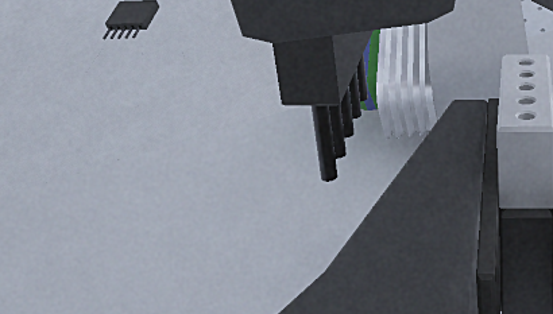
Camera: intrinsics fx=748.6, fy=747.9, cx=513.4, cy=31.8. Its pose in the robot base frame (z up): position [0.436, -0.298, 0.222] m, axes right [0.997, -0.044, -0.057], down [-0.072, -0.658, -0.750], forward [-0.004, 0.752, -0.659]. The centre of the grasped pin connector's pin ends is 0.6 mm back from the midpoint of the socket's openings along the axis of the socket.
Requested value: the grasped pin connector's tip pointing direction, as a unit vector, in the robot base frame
[-0.05, -0.32, -0.95]
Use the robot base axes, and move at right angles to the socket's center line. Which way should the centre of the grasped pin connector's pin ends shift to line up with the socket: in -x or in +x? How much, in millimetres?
16.9 mm +x
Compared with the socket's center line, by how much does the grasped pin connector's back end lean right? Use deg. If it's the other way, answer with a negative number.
0
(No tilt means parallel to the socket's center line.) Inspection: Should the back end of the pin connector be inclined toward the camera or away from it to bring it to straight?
The back end should be inclined 3° away from the camera.
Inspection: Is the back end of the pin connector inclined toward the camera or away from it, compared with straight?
The back end is inclined 3° toward the camera.
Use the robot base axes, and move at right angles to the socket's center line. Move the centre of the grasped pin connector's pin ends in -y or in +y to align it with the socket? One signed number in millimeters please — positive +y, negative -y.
10.2
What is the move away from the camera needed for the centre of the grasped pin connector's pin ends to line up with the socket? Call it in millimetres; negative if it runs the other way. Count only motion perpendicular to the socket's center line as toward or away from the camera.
9.8
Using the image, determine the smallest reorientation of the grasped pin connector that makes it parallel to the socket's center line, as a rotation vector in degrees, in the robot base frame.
[-3, 0, 0]
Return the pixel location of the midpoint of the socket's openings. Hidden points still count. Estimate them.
(526, 86)
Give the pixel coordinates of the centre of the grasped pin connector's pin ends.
(346, 134)
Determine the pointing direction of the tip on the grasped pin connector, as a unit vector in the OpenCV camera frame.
[0.02, 0.92, 0.39]
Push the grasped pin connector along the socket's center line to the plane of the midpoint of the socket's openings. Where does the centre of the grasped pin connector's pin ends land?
(347, 139)
